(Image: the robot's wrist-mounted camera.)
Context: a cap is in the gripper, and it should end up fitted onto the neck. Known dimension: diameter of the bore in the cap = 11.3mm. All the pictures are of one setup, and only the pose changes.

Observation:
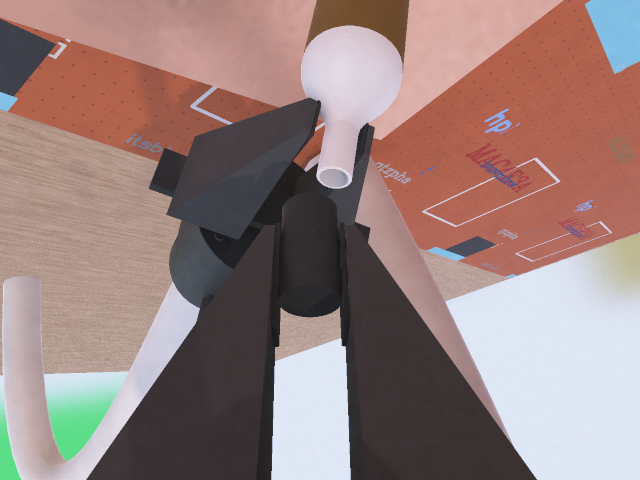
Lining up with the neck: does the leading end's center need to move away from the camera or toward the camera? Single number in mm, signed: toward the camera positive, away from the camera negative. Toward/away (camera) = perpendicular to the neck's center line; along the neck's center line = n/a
1
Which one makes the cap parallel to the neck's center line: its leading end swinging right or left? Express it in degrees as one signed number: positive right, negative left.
8.4
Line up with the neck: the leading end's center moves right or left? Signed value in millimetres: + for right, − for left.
5
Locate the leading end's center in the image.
[309, 210]
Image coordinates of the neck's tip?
[334, 178]
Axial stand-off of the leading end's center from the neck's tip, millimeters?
12 mm

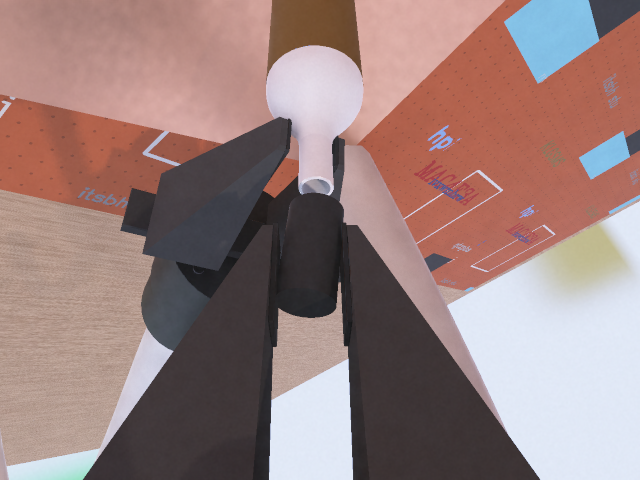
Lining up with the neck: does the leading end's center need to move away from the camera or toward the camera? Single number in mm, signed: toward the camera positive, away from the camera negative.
-3
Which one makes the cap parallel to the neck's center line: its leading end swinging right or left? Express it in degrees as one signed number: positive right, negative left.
-6.2
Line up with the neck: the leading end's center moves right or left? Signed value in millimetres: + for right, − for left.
0
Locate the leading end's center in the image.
[316, 209]
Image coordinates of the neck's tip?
[316, 188]
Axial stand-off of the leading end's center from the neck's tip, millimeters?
11 mm
